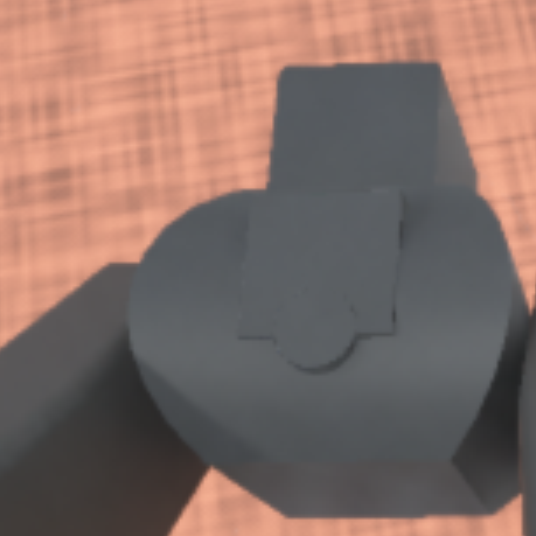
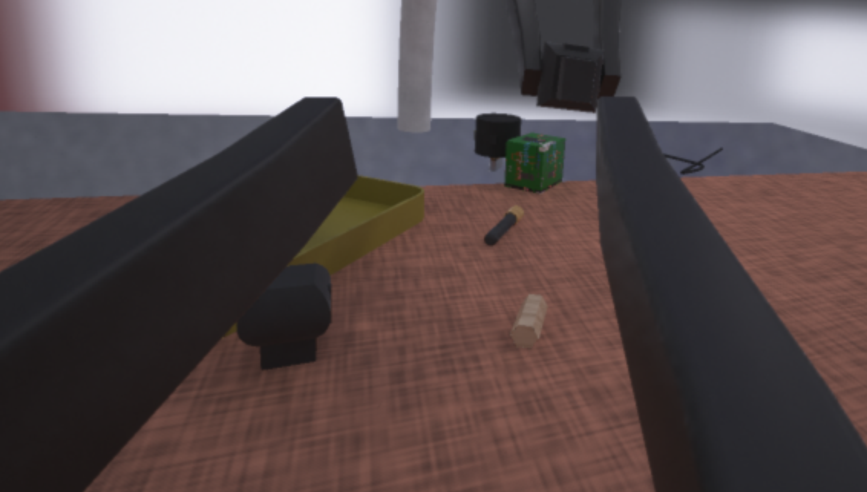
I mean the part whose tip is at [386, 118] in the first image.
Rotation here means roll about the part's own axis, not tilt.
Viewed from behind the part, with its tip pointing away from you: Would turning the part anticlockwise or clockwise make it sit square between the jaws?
Clockwise
